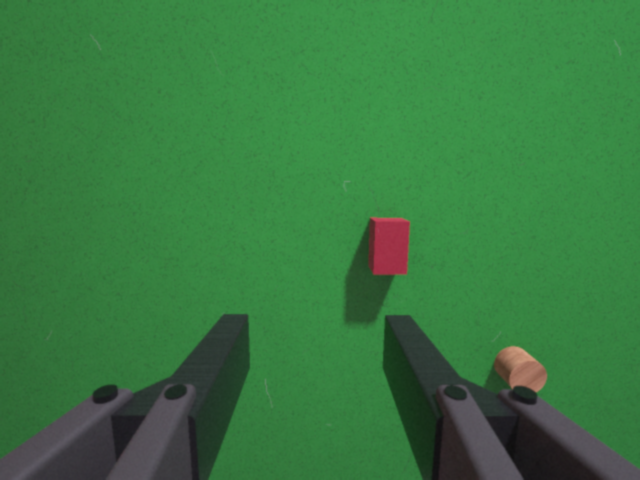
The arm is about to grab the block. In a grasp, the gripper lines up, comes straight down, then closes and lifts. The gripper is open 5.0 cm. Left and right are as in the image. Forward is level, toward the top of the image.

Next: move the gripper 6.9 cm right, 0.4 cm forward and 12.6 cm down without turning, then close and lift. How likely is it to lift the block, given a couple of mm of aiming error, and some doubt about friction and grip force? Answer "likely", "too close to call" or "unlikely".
unlikely

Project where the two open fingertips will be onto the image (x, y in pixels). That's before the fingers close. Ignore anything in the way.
(375, 255) and (440, 256)

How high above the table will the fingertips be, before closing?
1.3 cm

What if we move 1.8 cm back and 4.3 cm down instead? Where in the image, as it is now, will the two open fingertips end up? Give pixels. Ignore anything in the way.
(268, 334) and (365, 334)

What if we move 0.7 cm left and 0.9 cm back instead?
(231, 364) and (363, 365)

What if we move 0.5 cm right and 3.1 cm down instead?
(274, 309) and (380, 309)
